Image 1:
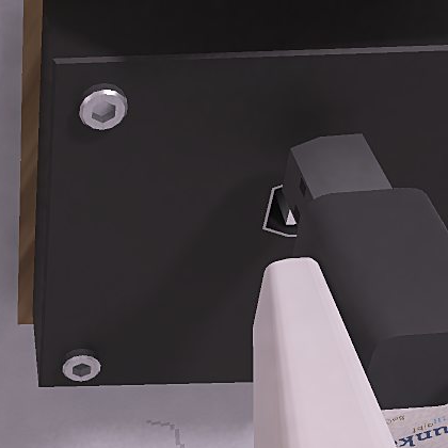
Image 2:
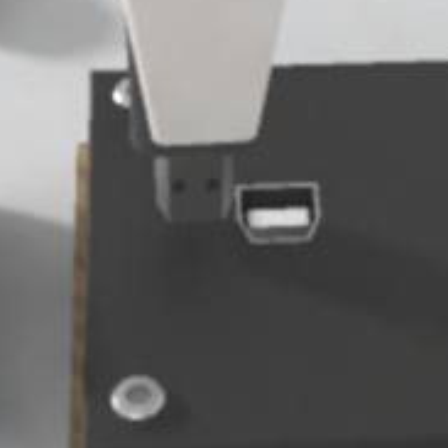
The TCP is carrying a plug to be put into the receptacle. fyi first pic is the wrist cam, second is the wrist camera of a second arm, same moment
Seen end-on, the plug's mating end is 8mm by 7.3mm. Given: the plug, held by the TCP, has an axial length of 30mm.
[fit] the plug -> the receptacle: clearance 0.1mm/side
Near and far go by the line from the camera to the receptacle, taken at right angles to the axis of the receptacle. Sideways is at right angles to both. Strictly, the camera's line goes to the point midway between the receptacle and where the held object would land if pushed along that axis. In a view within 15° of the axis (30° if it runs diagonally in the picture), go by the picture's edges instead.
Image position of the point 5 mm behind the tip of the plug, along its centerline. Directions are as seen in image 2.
(193,165)

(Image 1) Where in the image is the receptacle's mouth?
(302,207)

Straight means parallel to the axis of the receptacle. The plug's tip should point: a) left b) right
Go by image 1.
b

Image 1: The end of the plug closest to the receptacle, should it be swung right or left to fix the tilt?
It should be swung right.

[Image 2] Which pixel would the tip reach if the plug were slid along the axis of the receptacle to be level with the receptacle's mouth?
(195,223)

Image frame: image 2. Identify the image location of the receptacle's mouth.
(278,212)

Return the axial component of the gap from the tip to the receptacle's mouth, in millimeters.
4

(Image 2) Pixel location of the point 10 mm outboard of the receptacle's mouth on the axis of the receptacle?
(280,149)

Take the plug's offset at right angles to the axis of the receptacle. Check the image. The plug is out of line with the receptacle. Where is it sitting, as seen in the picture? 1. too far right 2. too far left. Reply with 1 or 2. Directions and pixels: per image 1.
1

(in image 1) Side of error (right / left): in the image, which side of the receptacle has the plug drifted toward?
Right

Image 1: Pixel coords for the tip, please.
(319,165)

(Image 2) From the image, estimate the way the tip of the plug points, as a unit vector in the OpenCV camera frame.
[-0.03, 0.78, 0.62]

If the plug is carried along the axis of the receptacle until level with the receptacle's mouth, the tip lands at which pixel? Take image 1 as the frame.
(310,144)

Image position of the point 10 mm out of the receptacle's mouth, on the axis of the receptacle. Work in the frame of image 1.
(324,265)

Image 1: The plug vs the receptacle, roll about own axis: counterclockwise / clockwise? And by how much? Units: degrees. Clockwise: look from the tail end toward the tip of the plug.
2° counterclockwise

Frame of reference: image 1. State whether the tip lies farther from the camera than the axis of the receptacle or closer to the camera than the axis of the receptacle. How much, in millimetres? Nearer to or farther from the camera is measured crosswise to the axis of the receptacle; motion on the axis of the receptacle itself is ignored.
9 mm closer

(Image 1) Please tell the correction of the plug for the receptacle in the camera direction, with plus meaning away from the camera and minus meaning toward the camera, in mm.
+9 mm

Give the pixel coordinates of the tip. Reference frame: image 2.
(194,198)

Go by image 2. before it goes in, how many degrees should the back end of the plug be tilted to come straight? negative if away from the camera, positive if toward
+2°

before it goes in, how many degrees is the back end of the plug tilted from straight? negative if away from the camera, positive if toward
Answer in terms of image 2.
-2°
